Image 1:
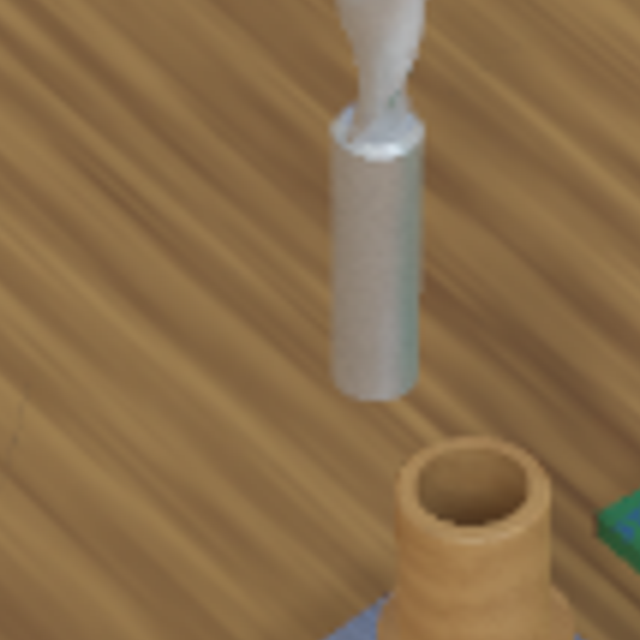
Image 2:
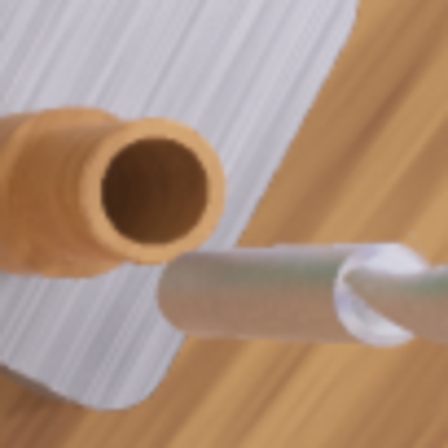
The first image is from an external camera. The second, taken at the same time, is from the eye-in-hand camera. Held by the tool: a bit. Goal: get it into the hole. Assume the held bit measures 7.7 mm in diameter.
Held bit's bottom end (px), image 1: (374, 378)
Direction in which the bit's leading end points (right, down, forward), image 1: [-0.09, 0.71, 0.70]
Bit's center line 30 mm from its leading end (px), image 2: (393, 294)
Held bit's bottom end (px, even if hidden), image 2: (195, 292)
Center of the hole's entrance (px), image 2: (154, 191)
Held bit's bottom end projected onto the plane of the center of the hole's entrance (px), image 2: (143, 288)
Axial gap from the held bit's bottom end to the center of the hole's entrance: 10.0 mm
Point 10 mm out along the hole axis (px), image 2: (207, 190)
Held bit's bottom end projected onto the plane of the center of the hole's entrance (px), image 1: (377, 460)
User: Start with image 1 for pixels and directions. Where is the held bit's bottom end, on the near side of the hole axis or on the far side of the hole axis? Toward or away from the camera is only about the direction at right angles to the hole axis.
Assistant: Far side
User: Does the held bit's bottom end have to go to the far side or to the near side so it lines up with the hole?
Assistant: Near side
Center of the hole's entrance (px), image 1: (472, 486)
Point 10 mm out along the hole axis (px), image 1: (470, 404)
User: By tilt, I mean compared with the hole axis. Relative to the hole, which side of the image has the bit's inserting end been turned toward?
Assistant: Left
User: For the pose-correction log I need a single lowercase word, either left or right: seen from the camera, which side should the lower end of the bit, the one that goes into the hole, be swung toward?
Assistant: right
